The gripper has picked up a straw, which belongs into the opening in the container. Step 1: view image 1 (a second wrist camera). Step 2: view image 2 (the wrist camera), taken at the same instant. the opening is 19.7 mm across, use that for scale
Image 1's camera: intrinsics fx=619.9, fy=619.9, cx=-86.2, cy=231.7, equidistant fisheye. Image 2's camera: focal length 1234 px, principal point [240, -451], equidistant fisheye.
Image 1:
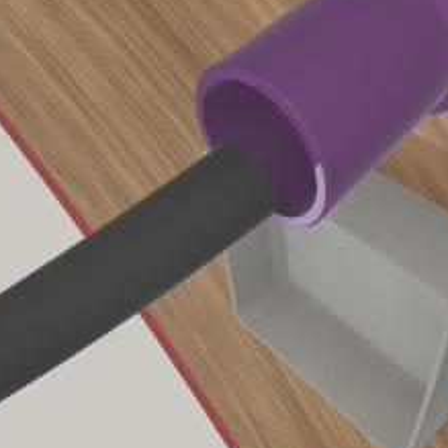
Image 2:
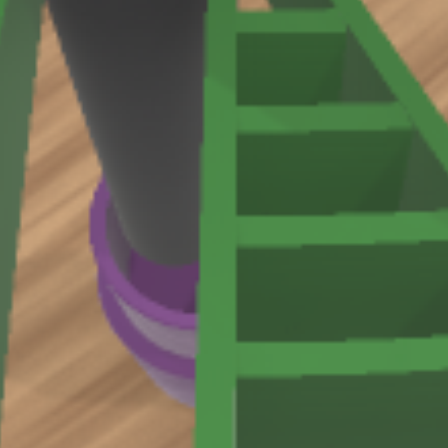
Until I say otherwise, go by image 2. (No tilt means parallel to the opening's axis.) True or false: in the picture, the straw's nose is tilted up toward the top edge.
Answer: False
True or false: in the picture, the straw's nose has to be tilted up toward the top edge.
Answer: True
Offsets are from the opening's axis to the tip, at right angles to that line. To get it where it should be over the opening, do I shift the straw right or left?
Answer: right
